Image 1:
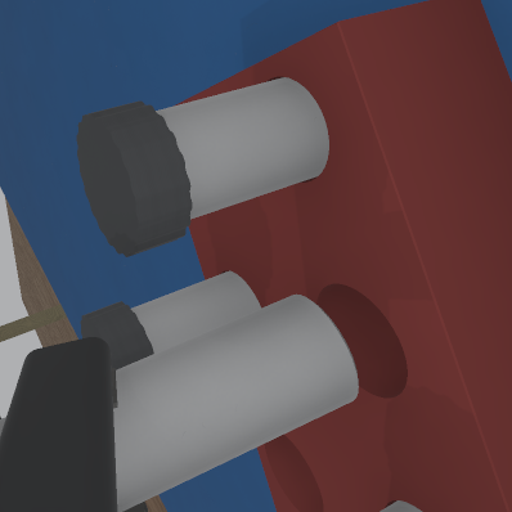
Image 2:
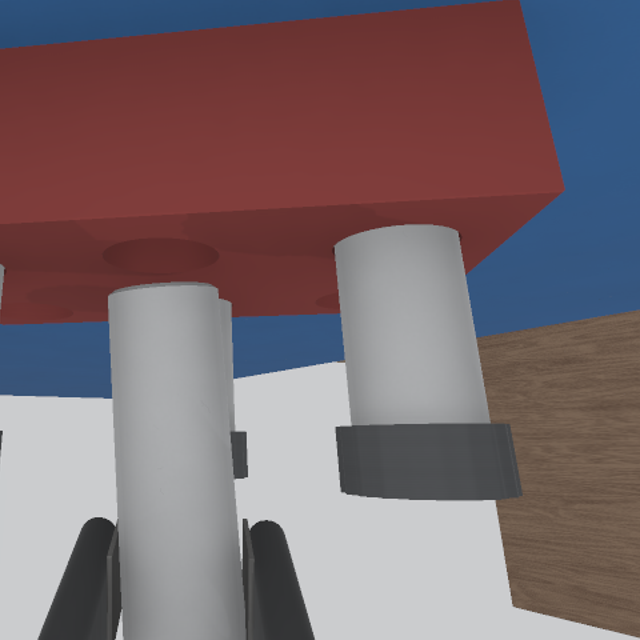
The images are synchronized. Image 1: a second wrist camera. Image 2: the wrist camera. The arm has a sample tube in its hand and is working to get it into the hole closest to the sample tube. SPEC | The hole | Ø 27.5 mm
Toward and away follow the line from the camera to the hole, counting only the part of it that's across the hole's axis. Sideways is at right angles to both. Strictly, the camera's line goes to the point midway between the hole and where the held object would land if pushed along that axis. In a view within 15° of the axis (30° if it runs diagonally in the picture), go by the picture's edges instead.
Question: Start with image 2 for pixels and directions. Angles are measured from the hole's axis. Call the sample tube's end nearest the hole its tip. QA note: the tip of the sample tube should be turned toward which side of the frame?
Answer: Right
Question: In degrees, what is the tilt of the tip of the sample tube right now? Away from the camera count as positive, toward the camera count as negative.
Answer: -7°
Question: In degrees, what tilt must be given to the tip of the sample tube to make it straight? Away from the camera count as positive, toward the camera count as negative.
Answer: +7°
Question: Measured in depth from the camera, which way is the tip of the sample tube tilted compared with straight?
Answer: Toward the camera
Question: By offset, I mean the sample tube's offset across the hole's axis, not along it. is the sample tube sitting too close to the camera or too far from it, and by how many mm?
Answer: too far from the camera, 4 mm
